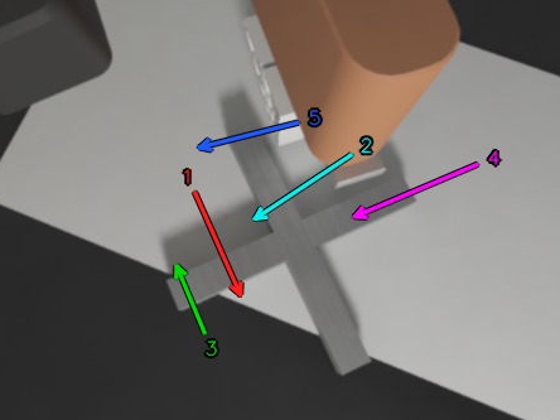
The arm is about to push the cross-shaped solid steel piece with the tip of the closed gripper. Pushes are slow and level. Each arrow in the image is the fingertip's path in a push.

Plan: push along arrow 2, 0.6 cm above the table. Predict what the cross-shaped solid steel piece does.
It slides, and turns counterclockwise by about 20° (seen from above).

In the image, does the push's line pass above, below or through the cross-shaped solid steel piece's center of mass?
Above it

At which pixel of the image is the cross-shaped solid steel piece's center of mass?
[293, 242]

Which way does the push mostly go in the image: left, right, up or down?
left

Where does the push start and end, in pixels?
From [351, 155] to [255, 218]
